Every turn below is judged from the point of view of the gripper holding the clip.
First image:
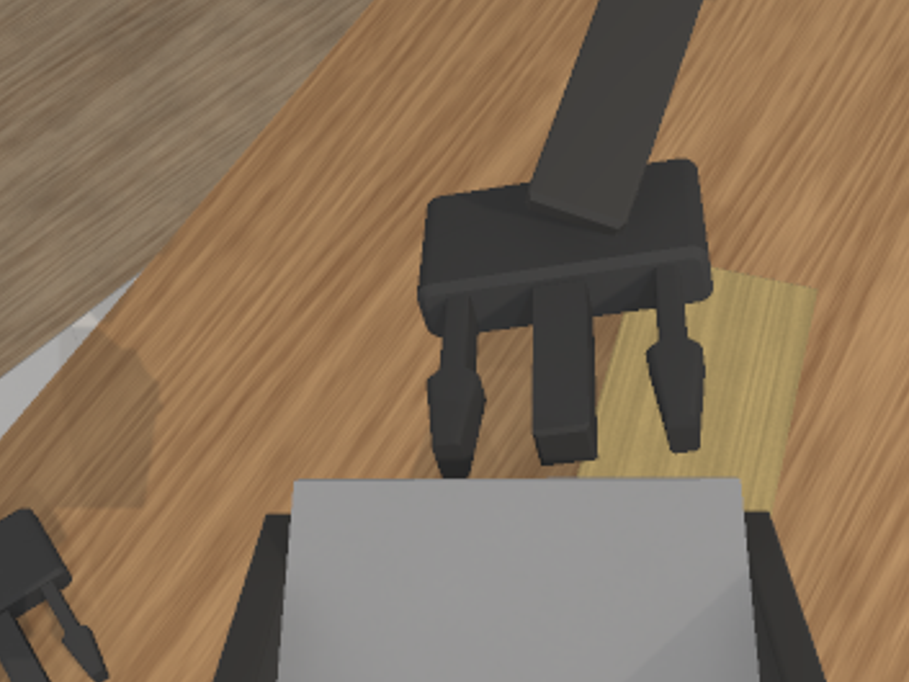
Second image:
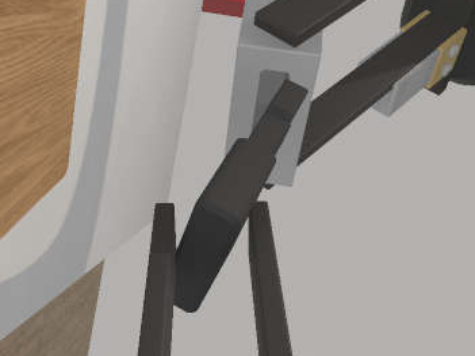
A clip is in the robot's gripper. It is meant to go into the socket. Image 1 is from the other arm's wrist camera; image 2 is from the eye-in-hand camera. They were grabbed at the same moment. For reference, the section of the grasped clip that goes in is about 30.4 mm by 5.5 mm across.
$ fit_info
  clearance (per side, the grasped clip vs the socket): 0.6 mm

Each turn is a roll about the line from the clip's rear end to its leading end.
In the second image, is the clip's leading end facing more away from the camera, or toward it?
Away
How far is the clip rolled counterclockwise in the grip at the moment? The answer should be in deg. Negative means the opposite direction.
-16.9
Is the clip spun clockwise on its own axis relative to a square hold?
Yes
